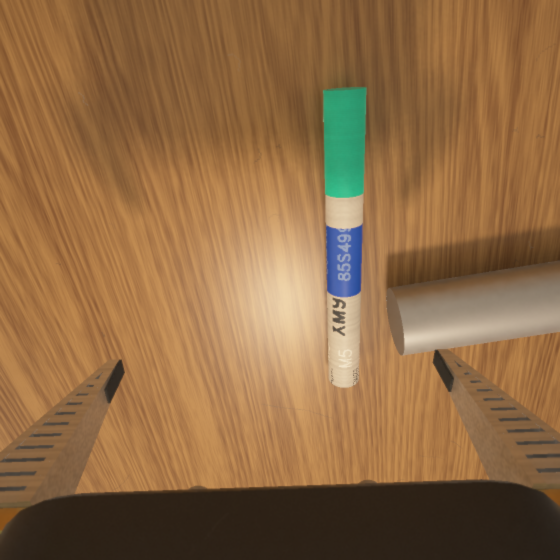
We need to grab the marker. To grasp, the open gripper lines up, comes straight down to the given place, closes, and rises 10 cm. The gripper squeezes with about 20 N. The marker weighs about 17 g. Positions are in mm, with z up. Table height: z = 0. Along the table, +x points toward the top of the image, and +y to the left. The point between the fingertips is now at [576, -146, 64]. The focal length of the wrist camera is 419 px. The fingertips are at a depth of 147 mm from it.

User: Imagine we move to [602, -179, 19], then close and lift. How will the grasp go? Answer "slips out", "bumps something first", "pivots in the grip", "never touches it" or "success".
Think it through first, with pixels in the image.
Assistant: Open fingertips: [224, 247] and [484, 239]
Their height above the table: 19 mm
Way in: clear.
Between the pads: nothing. They close 3 mm short of it.
Answer: never touches it

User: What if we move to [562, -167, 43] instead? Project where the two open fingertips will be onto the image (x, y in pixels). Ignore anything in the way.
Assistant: [195, 360] and [459, 352]

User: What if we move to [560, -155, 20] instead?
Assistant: [177, 332] and [413, 324]

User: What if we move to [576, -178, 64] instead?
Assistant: [213, 364] and [521, 354]
